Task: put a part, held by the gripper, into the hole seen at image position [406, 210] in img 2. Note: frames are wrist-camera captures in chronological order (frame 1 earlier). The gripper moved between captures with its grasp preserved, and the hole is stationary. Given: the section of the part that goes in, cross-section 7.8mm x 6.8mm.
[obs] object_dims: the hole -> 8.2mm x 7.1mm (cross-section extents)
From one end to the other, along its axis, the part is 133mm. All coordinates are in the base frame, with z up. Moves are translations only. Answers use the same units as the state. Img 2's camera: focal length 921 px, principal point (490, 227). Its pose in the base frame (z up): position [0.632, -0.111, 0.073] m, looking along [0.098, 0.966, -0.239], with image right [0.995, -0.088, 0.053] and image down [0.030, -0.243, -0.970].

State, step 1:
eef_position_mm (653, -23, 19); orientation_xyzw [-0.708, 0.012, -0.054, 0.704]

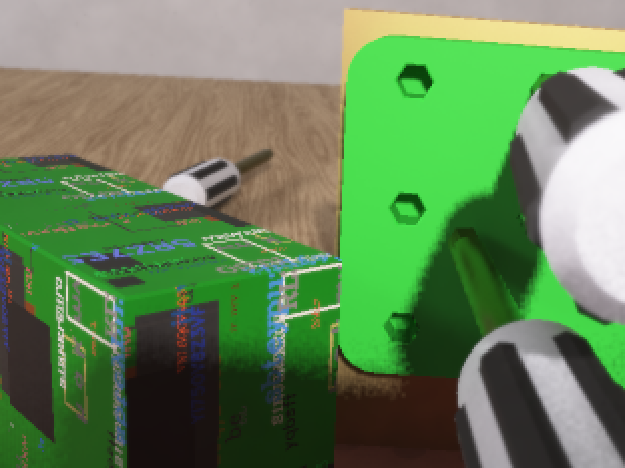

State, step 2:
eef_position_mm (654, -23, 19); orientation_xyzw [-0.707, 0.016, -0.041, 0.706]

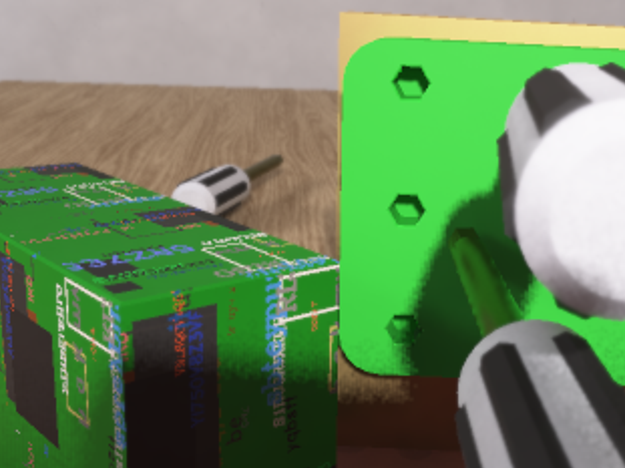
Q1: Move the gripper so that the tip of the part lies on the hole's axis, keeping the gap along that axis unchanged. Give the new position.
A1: (641, -22, 25)

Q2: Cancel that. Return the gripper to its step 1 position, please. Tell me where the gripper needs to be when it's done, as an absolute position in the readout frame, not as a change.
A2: (653, -23, 19)
